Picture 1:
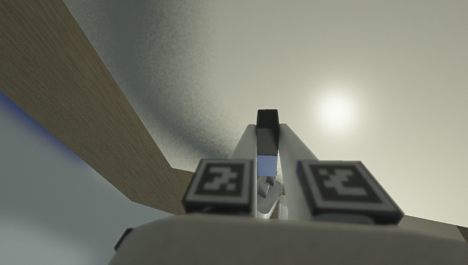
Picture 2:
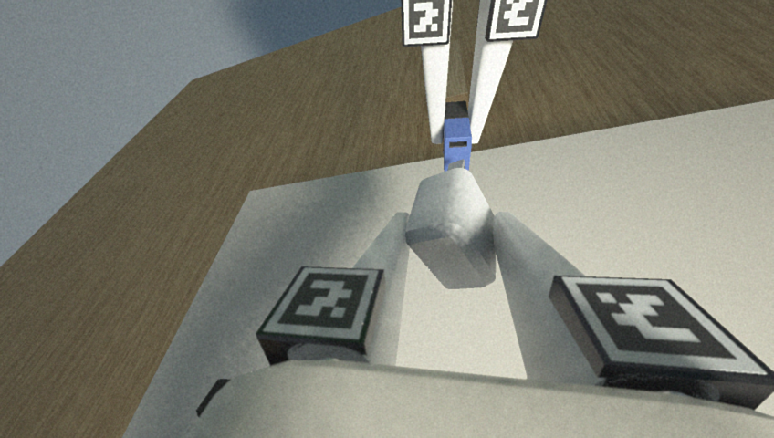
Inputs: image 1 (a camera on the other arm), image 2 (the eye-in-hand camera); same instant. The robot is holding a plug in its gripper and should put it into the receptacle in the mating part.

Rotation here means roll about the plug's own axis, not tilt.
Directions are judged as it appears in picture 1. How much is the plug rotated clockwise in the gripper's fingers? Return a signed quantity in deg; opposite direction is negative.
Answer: 27.6
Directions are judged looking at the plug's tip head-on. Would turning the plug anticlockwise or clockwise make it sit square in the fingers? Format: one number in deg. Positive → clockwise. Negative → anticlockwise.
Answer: -27.6
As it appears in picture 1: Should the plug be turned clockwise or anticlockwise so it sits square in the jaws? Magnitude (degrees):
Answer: Anticlockwise, 27.6°
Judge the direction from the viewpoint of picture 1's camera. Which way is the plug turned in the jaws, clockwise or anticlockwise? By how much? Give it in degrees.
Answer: Clockwise, 27.6°
